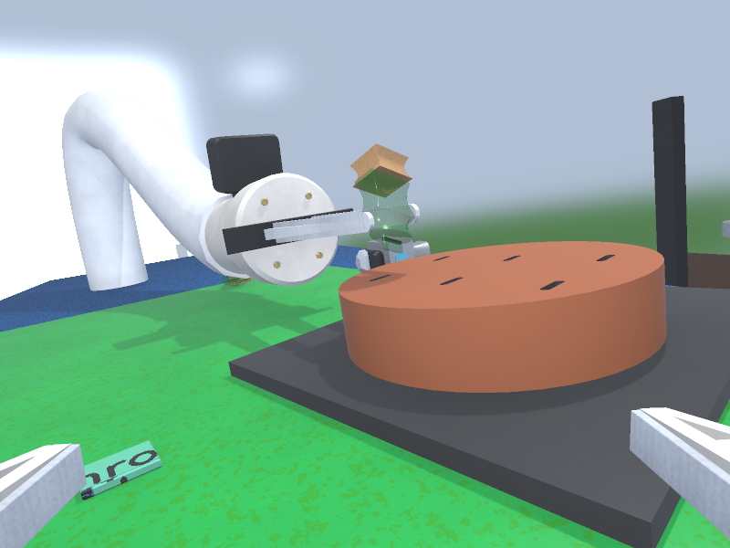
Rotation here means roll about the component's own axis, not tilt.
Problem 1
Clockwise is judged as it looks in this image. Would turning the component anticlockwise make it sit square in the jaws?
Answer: yes
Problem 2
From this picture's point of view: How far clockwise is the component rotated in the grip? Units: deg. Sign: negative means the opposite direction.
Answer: 13.5
